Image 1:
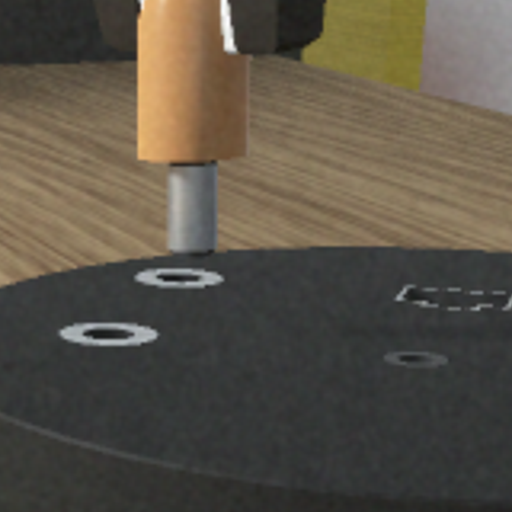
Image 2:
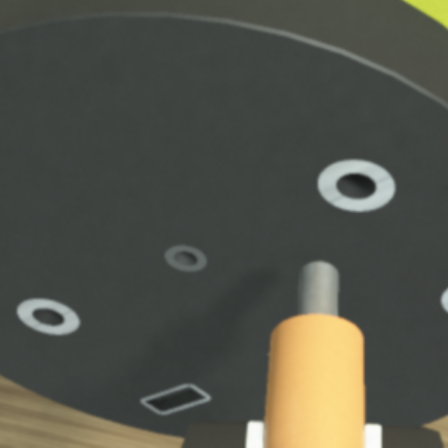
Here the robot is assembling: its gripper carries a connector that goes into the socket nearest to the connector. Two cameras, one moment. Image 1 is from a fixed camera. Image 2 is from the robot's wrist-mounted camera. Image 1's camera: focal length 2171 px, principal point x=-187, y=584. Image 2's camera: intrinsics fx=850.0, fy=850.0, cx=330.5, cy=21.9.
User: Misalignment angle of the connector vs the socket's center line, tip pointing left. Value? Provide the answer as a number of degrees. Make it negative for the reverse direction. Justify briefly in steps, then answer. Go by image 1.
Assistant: Tip at x=192, y=255
20 mm back along its center line: x=193, y=73
If it were straight, that would be at x=201, y=74
The difference has a component of 7.9 px left
At about 9.25 px/mm, that's 7.9 / 9.25 = 0.9 mm
Its back end leans asin(0.9 / 20) = 3° that way, so its tip points right
Answer: -3

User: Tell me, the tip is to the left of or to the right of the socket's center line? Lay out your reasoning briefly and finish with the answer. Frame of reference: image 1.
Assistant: Tip at x=192, y=255, socket at x=108, y=334
Gap along the axis ≈ 9.0 mm
Pushed straight in, it lands at x=189, y=333
Its miss has a component of 80.3 px right
Scale that way ≈ 8.87 px/mm
Offset = 80.3 / 8.87 = 9.1 mm
Answer: right

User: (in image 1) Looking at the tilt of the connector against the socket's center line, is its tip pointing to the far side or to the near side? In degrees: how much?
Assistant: near side, 3 degrees

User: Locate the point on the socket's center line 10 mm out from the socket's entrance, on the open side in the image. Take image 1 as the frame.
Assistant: x=111, y=247

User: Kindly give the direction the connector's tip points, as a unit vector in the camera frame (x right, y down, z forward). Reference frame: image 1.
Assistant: [0.04, 0.96, 0.28]

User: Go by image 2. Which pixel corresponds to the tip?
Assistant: x=318, y=268

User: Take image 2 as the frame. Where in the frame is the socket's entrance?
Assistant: x=356, y=186

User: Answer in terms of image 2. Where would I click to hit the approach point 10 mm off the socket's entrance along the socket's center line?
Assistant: x=351, y=243

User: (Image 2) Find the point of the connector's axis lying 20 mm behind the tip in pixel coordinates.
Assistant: x=315, y=406

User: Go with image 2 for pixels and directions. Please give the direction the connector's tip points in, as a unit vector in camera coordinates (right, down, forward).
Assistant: [0.01, -0.63, 0.77]

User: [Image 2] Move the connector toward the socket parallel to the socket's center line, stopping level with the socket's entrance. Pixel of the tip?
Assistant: x=324, y=218

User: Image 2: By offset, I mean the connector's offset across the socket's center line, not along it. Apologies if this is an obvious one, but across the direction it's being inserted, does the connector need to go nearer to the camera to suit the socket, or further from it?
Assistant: nearer

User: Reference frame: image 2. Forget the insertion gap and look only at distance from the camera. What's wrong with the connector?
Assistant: Too far from the camera.
